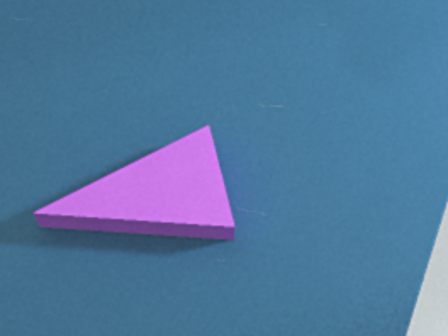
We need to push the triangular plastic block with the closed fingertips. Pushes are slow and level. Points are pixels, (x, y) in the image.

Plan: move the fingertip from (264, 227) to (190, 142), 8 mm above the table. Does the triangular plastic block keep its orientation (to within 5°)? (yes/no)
no
